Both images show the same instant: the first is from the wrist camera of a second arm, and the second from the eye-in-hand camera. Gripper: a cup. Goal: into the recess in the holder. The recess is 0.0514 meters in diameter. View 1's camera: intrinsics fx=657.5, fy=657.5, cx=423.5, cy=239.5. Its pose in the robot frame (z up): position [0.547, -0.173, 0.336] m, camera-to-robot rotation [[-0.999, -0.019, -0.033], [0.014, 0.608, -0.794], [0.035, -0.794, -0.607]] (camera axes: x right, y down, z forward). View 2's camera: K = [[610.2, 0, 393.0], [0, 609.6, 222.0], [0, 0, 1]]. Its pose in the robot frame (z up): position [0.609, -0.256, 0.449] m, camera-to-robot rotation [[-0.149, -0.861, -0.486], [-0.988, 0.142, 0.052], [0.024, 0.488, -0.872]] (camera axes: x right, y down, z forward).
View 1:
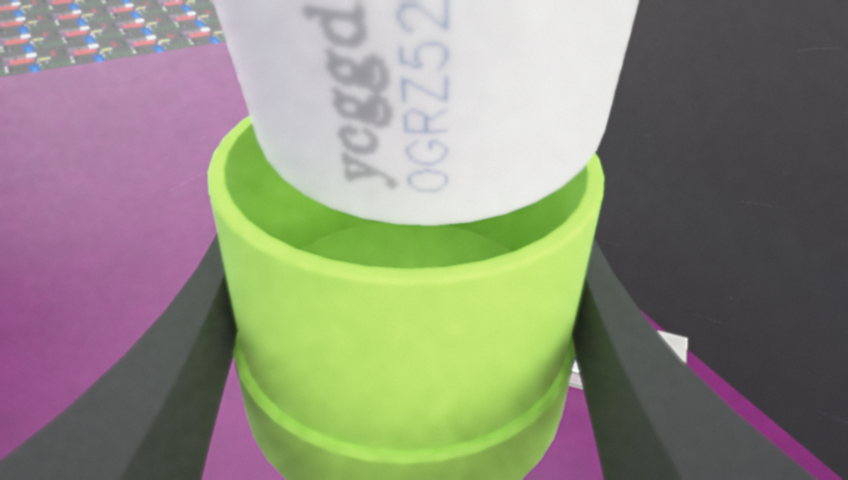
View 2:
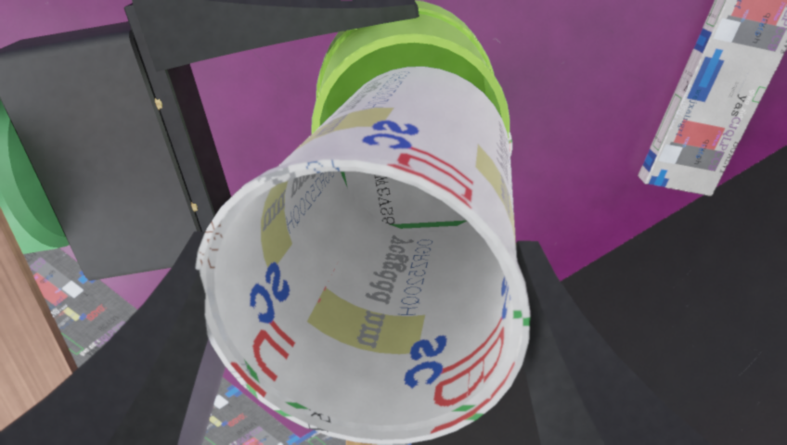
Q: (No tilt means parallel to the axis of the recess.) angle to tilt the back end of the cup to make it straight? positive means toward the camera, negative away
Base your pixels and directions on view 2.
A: -3.2°
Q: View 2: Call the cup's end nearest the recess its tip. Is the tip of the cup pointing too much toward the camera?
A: No
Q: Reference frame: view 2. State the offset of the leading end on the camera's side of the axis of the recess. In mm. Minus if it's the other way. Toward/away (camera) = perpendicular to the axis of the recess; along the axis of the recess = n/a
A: -3.0
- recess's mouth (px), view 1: (407, 154)
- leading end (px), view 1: (429, 97)
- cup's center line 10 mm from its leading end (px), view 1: (427, 33)
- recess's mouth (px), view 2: (410, 135)
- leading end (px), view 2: (419, 155)
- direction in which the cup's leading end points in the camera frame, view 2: [0.18, -0.45, 0.88]
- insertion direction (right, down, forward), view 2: [-0.02, -0.48, 0.88]
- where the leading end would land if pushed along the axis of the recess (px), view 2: (418, 144)
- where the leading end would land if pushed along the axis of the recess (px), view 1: (427, 149)
